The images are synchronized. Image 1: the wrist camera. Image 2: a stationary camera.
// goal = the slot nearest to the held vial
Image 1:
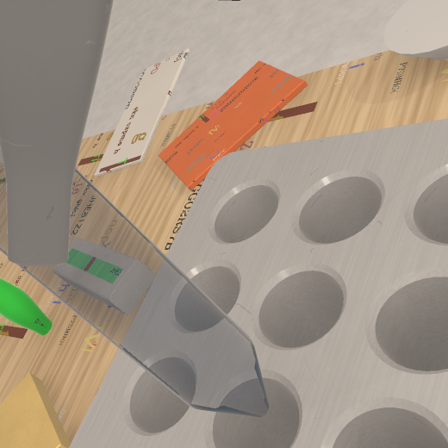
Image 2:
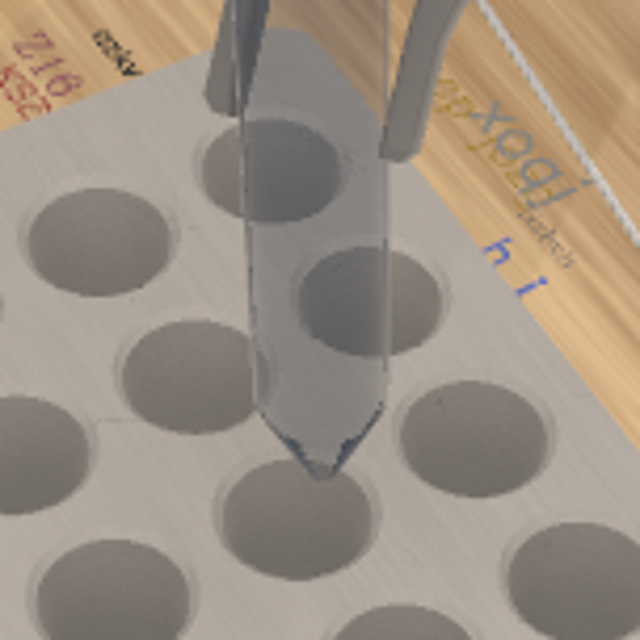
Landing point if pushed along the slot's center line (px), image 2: [322, 490]
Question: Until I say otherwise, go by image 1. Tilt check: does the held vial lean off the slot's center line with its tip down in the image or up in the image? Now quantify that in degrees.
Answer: Down, 1°
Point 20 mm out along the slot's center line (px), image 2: [297, 438]
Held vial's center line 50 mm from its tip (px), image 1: [135, 296]
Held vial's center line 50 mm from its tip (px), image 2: [317, 264]
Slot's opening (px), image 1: [250, 419]
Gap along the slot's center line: 6.1 mm
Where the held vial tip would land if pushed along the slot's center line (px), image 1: [272, 418]
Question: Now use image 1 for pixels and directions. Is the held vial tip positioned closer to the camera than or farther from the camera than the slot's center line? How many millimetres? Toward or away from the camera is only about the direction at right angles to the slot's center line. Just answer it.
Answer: Closer, 5.0 mm
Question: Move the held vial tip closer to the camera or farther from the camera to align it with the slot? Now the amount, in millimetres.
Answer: Farther, 5.0 mm
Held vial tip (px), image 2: [322, 468]
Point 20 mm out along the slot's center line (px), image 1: [206, 383]
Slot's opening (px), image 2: [297, 512]
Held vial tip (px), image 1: [259, 407]
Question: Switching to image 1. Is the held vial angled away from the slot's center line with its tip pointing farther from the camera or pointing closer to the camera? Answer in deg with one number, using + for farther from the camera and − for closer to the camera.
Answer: -1
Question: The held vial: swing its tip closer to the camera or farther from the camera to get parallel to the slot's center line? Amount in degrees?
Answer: Farther, 1°
